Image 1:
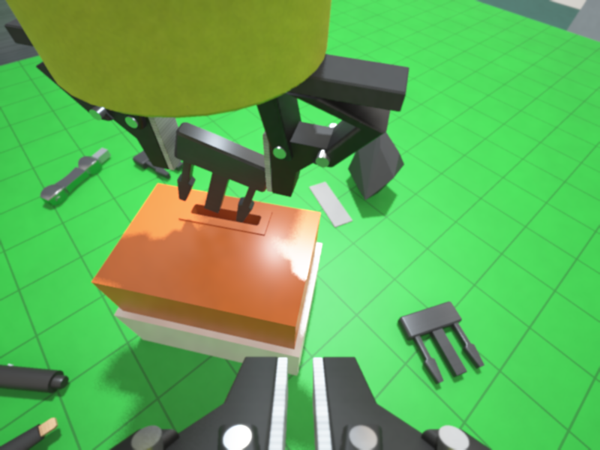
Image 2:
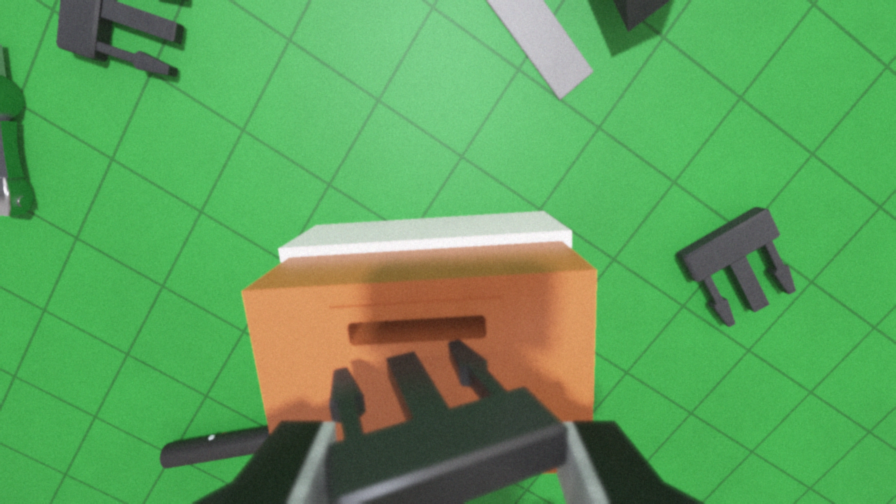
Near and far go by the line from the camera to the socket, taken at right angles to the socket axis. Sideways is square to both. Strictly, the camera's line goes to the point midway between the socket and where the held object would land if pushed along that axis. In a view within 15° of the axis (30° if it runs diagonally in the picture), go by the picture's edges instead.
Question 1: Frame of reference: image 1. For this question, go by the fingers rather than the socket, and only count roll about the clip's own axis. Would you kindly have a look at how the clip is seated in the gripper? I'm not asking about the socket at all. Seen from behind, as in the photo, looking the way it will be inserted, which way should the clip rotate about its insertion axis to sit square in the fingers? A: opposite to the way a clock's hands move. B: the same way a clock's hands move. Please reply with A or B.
B
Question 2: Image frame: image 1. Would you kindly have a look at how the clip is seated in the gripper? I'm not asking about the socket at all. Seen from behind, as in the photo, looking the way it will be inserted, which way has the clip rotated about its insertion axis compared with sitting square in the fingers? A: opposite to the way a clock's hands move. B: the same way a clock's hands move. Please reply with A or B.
A
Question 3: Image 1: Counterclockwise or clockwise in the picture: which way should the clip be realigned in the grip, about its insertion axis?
clockwise
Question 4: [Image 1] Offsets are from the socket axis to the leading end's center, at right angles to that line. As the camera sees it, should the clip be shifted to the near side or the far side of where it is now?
the far side
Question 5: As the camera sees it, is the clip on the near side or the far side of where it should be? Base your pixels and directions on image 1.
the near side
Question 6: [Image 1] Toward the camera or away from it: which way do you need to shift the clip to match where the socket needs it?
Away
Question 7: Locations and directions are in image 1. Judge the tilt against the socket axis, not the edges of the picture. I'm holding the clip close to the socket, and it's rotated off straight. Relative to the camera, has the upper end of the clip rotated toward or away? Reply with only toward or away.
toward
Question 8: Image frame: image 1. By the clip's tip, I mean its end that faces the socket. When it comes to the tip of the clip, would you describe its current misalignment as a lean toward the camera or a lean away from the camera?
Away
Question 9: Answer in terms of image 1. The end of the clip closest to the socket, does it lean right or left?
It leans left.
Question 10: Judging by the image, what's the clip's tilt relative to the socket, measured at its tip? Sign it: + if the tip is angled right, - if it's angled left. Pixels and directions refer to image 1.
-17°
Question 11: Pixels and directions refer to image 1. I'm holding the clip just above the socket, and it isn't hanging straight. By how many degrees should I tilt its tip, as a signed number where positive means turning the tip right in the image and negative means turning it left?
17°
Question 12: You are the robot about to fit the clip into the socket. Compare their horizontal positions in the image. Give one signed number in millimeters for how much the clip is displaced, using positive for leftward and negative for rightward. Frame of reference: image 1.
+5 mm
